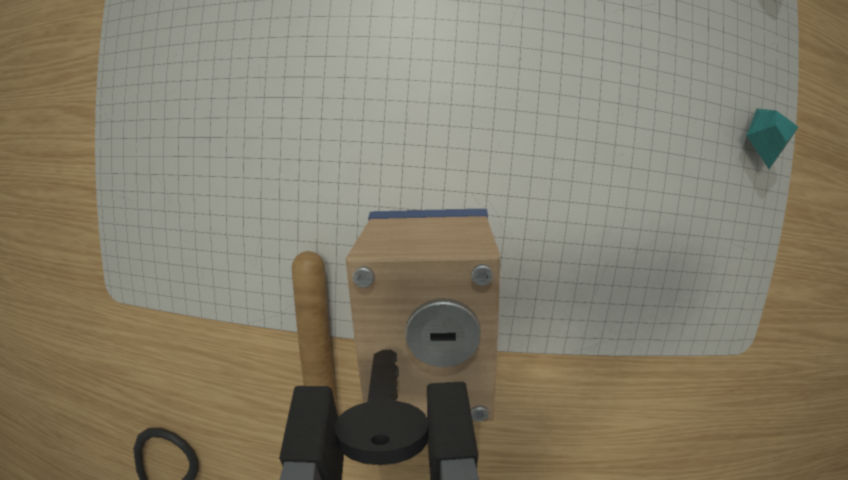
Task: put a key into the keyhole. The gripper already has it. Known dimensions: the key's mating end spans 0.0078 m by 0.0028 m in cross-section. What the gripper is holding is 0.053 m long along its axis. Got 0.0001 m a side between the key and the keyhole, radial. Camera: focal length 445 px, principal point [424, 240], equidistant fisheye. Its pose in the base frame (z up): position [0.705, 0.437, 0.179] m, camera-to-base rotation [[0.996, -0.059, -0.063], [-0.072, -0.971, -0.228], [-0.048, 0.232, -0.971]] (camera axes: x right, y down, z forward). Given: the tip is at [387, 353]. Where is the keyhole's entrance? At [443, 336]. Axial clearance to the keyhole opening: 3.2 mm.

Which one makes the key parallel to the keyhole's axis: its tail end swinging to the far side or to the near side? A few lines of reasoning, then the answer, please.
If it were straight, the key would be seen about 33° from end-on
It's seen about 25° from end-on
Its tail end leans 33 - 25 = 8° to the near side, so its tip points to the far side
So: far side

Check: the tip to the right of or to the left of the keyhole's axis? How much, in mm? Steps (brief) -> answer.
Tip at [387, 353], keyhole at [443, 336]
Gap along the axis ≈ 3.2 mm
Pushed straight in, it lands at [388, 348]
Its miss has a component of 53.2 px left
Scale that way ≈ 3.18 px/mm
Offset = 53.2 / 3.18 = 16.7 mm
So: left, 16.7 mm

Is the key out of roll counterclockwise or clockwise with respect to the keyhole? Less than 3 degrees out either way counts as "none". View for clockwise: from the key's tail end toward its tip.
none

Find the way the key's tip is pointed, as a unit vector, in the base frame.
[-0.10, -0.05, -0.99]

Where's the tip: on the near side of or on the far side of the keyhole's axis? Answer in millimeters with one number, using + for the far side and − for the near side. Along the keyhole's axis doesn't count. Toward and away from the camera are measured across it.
6.6

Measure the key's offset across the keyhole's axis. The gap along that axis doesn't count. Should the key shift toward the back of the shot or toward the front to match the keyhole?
Toward the front

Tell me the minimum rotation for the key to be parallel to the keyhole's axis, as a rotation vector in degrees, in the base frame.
[7, -6, 0]

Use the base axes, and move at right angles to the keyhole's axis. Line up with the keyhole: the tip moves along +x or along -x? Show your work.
Move right ≈ 16.7 mm, along [0.98, -0.19, -0.01]
Move to the far side ≈ -6.6 mm, along [-0.19, -0.98, -0.07]
x: 16.7 × 0.98 + -6.6 × -0.19 = 17.6 mm
So: +x

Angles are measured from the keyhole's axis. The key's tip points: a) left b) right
a

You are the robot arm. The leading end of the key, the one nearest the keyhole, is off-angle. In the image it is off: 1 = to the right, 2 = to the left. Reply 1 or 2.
2

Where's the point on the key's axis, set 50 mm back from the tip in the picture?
[380, 450]

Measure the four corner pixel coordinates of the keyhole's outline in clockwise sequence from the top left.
[430, 332], [456, 332], [456, 340], [430, 341]

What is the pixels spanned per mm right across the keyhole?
3.2

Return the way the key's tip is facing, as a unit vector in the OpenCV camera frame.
[-0.05, -0.18, 0.98]

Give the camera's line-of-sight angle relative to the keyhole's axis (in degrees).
30 degrees

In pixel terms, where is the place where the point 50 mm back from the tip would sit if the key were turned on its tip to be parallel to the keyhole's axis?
[360, 470]

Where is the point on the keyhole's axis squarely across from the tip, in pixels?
[443, 342]
